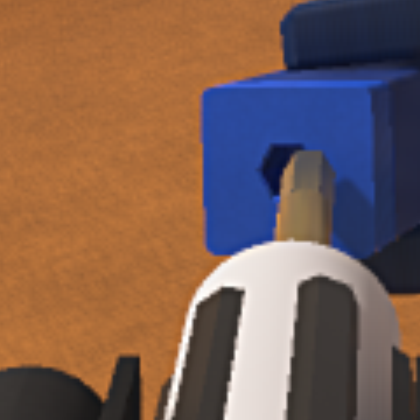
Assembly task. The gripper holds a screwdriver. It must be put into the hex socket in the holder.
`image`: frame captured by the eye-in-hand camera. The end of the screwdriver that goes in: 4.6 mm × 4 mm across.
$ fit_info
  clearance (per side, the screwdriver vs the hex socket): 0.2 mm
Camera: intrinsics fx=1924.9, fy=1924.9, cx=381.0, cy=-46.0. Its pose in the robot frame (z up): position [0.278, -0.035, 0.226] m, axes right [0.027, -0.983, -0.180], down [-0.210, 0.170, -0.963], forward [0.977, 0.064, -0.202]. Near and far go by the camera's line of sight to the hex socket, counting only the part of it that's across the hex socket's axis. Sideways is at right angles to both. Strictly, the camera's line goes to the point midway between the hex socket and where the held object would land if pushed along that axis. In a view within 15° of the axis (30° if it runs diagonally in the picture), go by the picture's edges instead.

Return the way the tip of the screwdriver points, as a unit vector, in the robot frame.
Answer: [1.00, 0.02, 0.05]
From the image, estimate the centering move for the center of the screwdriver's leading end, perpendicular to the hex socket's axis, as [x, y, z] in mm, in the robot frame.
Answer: [0.5, 2.3, 0.1]
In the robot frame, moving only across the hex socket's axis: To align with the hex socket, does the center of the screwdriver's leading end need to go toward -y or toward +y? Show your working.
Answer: Move toward the bottom of the picture ≈ -0.7 mm, along [-0.27, -0.24, -0.93]
Move away from the viewer ≈ 2.3 mm, along [0.13, 0.95, -0.28]
y: -0.7 × -0.24 + 2.3 × 0.95 = 2.4 mm
=> +y
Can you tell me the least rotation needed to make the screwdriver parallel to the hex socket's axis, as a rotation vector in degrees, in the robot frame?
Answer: [0, 16, -12]
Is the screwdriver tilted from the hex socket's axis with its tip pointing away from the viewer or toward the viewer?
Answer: Away
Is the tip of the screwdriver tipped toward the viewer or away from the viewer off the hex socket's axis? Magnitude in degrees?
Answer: Away, 8 deg
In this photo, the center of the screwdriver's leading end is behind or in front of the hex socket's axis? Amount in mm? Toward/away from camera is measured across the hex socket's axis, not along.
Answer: In front, 2.3 mm
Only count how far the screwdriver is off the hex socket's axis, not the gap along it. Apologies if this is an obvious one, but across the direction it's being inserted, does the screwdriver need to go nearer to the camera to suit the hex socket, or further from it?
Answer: further
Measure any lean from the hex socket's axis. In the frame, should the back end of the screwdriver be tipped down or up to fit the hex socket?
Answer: up
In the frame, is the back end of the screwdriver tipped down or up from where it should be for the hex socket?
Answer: down
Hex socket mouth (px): (287, 172)
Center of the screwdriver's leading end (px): (309, 171)
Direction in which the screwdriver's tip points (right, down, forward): [0.00, -0.26, 0.97]
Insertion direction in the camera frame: [0.26, -0.02, 0.97]
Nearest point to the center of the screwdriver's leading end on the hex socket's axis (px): (284, 173)
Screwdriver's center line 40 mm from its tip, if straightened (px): (138, 246)
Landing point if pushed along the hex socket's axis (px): (312, 170)
